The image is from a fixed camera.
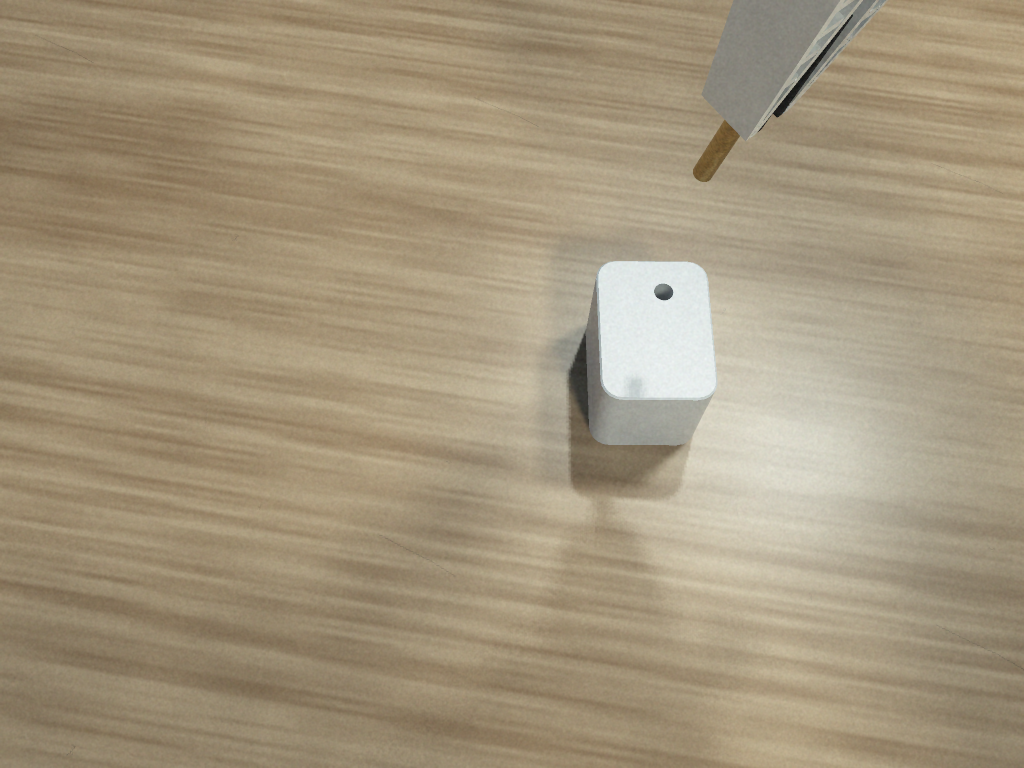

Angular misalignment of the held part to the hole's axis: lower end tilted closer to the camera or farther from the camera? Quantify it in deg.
1 degree farther
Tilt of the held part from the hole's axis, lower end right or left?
left
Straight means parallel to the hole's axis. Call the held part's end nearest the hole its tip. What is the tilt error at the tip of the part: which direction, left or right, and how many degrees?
Left, 10°
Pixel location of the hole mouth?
[663, 291]
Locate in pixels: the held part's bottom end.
[701, 174]
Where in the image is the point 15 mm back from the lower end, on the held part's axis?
[721, 145]
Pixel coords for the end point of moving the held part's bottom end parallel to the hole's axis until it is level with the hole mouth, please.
[663, 293]
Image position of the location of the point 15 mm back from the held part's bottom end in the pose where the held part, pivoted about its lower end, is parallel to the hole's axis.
[712, 141]
